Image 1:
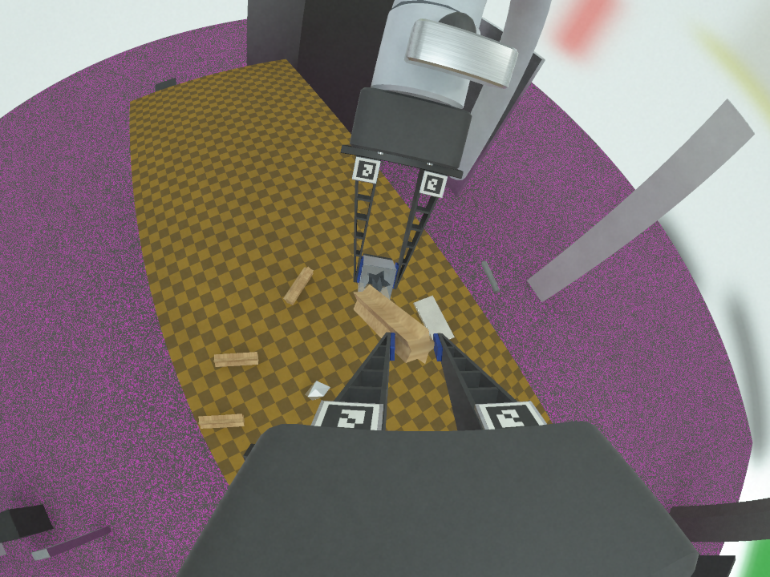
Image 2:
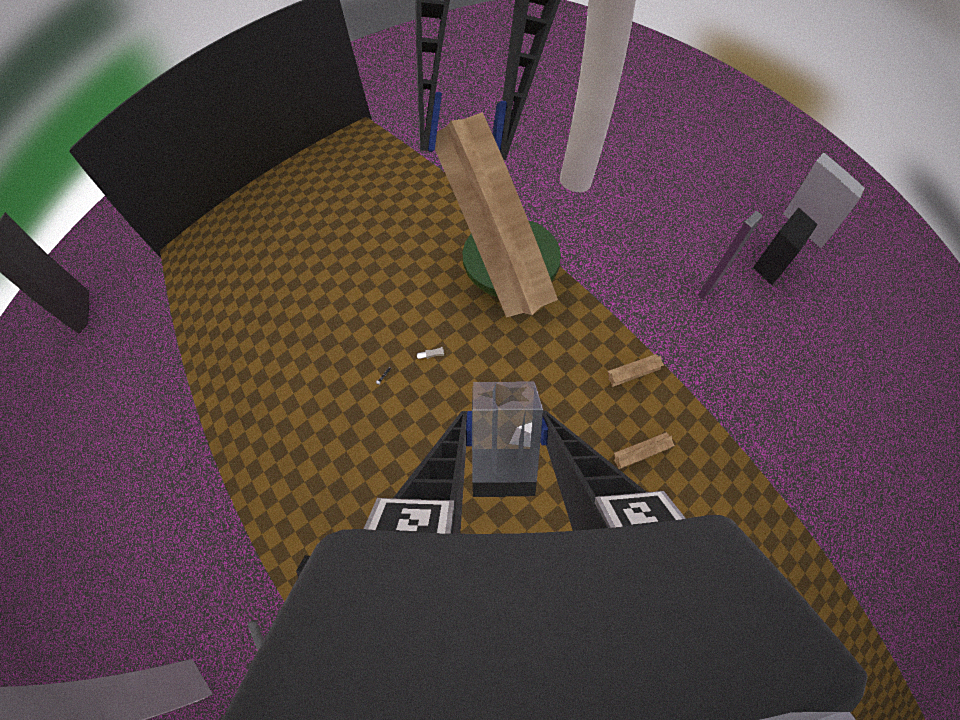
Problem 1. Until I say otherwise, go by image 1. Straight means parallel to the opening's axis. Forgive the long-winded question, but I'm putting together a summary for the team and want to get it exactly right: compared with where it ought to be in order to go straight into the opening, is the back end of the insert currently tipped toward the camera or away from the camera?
Away

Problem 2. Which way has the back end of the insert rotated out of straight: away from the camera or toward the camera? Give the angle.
Away from the camera, 4°

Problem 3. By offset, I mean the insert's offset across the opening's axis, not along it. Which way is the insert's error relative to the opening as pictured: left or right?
Left

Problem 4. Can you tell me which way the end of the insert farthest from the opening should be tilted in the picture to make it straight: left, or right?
Left

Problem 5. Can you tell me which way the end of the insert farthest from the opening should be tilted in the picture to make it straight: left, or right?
Left

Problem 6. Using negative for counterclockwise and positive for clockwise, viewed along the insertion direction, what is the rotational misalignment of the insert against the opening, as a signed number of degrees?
-10°

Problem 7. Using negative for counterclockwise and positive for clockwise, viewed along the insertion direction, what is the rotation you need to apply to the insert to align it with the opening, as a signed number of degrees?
+10°

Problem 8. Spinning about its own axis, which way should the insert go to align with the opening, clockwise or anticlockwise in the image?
It should go clockwise.
